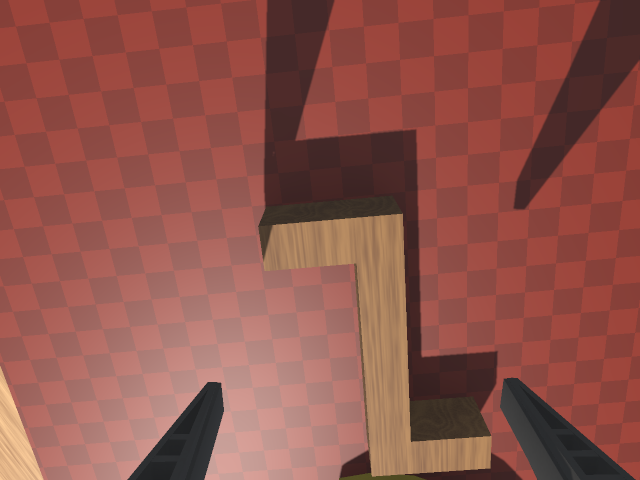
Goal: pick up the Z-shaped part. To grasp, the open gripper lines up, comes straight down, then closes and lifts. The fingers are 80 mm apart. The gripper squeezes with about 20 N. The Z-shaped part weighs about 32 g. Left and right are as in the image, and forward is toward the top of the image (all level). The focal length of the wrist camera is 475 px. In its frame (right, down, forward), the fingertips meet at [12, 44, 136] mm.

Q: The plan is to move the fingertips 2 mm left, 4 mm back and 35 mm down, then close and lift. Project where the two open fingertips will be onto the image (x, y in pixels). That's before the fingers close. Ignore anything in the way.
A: [235, 342] and [458, 339]

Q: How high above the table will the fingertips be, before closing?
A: 12 mm

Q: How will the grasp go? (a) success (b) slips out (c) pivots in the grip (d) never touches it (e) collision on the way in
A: a

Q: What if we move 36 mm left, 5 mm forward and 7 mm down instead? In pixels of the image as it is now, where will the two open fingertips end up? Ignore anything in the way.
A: [104, 367] and [372, 364]

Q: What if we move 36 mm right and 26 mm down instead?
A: [342, 346] and [579, 343]
